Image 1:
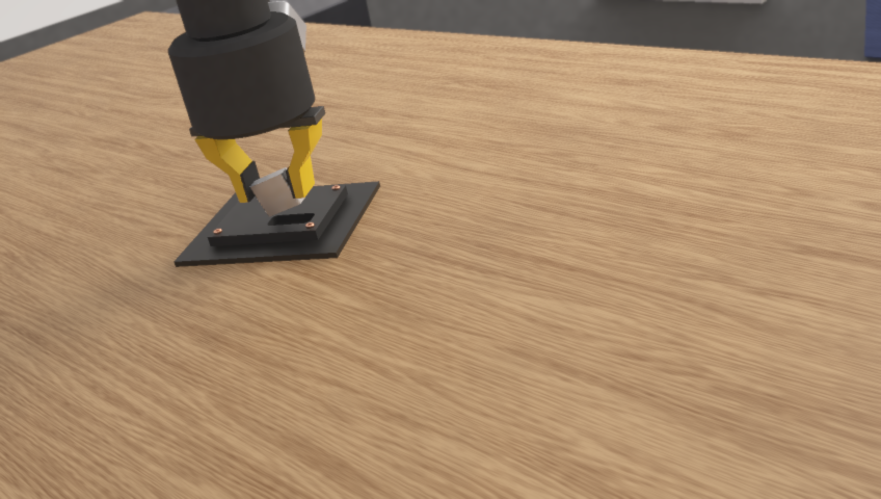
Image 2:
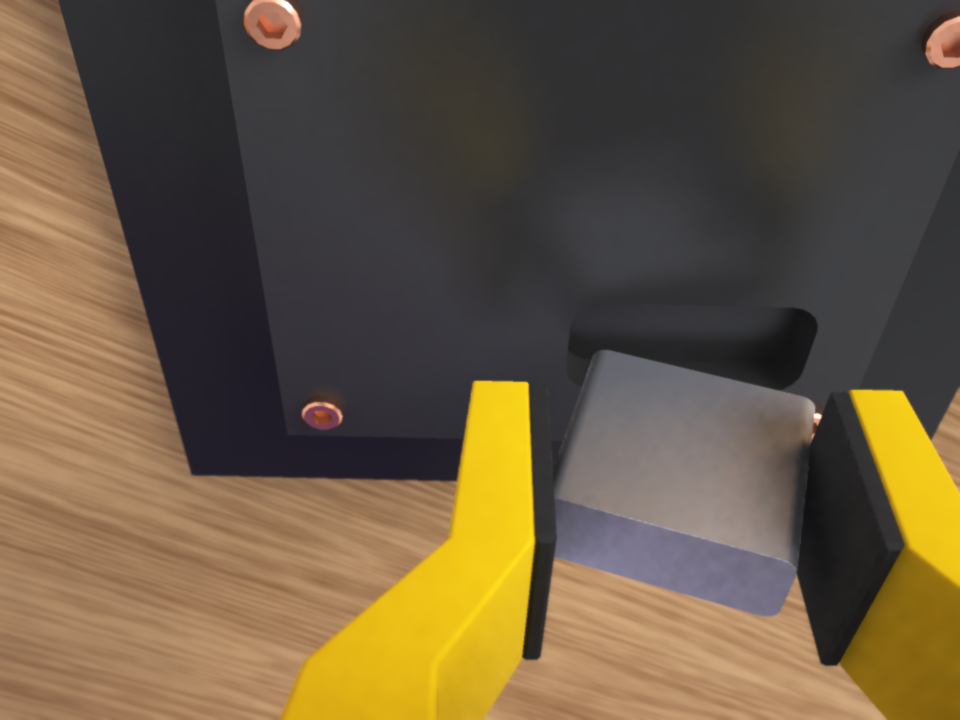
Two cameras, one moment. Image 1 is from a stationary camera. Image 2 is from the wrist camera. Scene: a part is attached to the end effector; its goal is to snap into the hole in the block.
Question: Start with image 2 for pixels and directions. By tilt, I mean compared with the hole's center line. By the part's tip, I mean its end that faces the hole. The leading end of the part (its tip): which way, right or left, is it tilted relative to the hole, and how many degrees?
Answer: Right, 17°

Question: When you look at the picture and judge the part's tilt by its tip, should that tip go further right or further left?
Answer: The tip should go further left.
